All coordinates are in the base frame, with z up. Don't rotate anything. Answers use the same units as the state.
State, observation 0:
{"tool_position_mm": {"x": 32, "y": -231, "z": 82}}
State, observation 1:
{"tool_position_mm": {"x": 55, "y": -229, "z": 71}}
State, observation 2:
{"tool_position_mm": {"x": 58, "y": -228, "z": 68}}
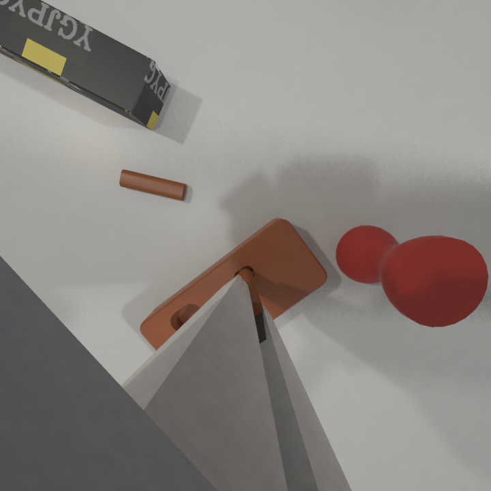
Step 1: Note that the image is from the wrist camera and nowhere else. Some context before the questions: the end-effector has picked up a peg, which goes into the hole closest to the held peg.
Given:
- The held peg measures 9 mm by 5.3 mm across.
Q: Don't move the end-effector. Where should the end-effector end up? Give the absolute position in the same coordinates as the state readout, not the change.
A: {"x": 58, "y": -228, "z": 68}
